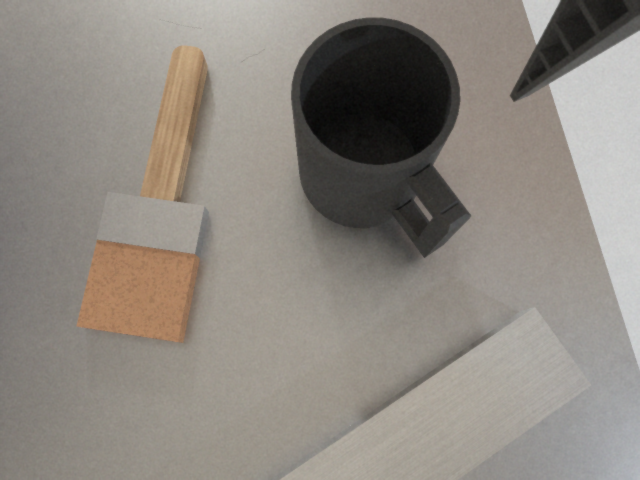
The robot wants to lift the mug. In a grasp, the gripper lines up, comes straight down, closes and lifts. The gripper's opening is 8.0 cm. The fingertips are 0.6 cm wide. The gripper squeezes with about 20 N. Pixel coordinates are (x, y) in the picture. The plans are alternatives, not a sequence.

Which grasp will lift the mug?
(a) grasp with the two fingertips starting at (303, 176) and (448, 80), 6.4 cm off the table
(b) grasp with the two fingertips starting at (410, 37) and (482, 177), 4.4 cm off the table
(a)

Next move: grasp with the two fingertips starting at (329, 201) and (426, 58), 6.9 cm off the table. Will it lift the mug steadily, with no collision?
Yes

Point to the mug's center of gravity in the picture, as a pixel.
(373, 151)

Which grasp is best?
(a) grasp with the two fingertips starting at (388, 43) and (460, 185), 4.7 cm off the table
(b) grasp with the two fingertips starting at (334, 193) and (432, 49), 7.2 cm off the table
(b)

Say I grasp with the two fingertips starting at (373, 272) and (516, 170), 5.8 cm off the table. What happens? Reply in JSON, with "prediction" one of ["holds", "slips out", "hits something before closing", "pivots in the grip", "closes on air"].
{"prediction": "holds"}

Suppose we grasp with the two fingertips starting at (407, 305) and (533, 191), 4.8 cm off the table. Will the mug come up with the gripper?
No

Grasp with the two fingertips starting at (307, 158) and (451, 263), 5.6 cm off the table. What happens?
A finger hits the mug on the way in.

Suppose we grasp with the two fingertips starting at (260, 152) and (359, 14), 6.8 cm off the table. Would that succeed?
No

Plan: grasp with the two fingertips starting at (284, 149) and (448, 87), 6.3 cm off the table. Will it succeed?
Yes

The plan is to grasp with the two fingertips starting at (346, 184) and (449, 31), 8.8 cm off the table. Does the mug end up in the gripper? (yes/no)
yes
